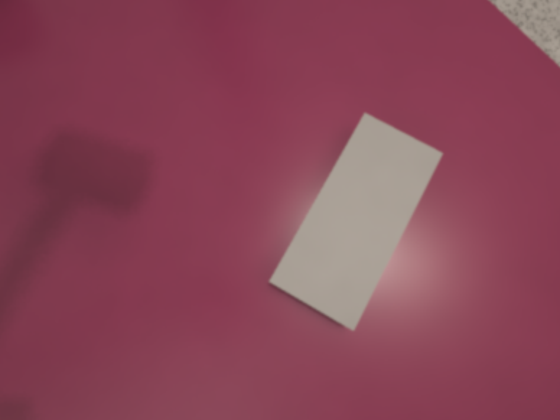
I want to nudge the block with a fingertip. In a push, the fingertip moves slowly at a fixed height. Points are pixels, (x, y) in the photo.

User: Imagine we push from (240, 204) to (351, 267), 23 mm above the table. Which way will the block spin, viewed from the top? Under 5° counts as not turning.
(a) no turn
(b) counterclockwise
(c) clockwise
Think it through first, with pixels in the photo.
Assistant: In the photo, it goes mostly right.
The center of mass is at (356, 218).
The push's line passes below the center of mass.
Pushing right, below the center of mass, turns it counterclockwise.
Answer: b
